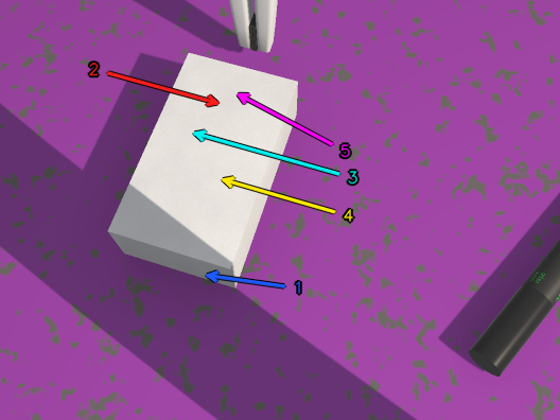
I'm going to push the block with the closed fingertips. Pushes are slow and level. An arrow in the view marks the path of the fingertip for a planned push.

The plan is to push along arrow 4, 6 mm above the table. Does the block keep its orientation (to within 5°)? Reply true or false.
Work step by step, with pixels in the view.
The push goes from (333, 211) to (223, 179).
In the view, it goes mostly left.
The center of mass is at (211, 167). Projected to the push's height, it's at (213, 176).
The push's line passes through the center of mass.
Pushing left, through the center of mass, slides it with almost no turn.
Answer: true
